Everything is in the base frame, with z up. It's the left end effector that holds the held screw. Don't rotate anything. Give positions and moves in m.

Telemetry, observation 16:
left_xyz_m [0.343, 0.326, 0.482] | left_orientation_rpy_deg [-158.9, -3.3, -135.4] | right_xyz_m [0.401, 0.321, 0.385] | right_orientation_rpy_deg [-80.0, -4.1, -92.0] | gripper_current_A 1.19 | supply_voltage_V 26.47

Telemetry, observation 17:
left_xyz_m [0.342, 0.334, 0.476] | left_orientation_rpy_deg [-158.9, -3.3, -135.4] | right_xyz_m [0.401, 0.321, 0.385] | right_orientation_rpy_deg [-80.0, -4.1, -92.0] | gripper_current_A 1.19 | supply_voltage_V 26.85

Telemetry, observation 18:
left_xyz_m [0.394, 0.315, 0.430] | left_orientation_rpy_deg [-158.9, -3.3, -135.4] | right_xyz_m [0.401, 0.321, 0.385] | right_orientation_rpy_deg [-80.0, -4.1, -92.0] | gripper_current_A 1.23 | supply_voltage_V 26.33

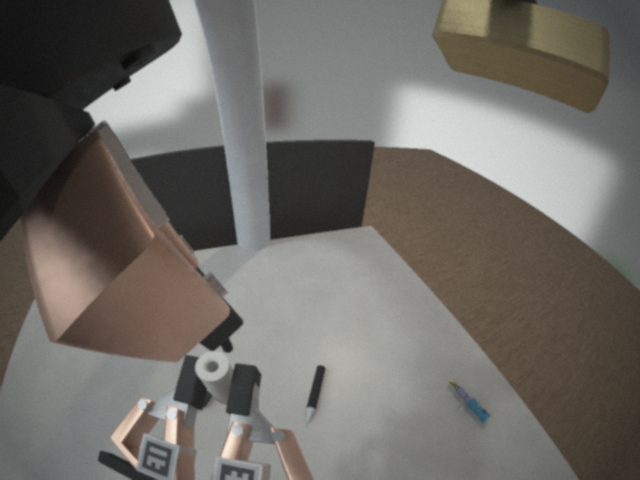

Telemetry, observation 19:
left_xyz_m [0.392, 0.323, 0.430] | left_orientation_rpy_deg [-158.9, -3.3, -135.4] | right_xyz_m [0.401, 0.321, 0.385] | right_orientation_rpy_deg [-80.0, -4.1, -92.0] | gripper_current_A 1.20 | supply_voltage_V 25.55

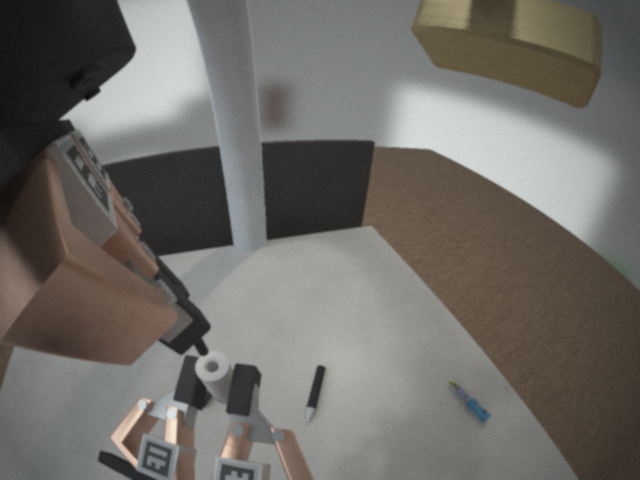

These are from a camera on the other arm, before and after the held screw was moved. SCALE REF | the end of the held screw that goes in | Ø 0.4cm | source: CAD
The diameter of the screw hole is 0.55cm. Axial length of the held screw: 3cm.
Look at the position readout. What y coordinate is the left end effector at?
0.323

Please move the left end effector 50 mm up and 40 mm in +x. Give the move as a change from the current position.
[0.040, 0.000, 0.050]
